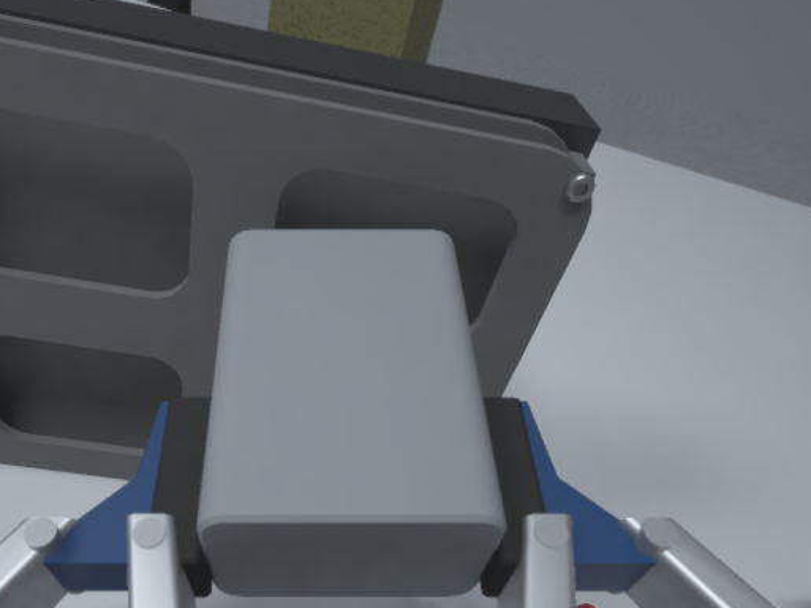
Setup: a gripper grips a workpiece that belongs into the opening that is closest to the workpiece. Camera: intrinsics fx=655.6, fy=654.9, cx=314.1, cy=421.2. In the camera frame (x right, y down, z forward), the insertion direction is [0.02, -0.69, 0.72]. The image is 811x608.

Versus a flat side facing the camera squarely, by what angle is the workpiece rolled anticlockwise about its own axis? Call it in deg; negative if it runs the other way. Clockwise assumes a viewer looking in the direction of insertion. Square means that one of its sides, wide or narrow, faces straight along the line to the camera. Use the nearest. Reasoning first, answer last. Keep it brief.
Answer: Across its leading end, its midline runs from [237, 285] to [441, 285]
Square to the camera, that would run from [238, 289] to [442, 281]
So it's rolled about 3° clockwise
Answer: -3
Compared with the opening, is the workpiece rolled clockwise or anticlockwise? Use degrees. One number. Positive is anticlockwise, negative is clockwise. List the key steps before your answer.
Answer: Across its leading end, its midline runs from [237, 285] to [441, 285]
Matched to the opening, that would run from [237, 271] to [437, 298]
So it's rolled about 10° anticlockwise
Answer: 10
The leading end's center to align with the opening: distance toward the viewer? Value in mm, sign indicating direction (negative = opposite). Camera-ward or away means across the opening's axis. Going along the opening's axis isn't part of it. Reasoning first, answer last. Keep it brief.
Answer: Leading end at [339, 285], opening at [387, 265]
Gap along the axis ≈ 11.7 mm
Pushed straight in, it lands at [339, 255]
Its miss has a component of 14.0 px toward the viewer
Scale that way ≈ 4.24 px/mm
Offset = 14.0 / 4.24 = 3.3 mm
Answer: -3.3
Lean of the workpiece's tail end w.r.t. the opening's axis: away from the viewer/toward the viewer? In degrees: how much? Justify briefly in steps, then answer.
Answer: Leading end at [339, 285]
50 mm back along its center line: [346, 514]
If it were straight, that would be at [343, 477]
The difference has a component of 42.4 px away from the viewer
At about 4.43 px/mm, that's 42.4 / 4.43 = 9.6 mm
Its tail end leans asin(9.6 / 50) = 11° that way, so its leading end points toward the viewer
Answer: away, 11 deg
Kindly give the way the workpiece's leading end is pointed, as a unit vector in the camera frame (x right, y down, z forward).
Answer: [0.00, -0.82, 0.58]
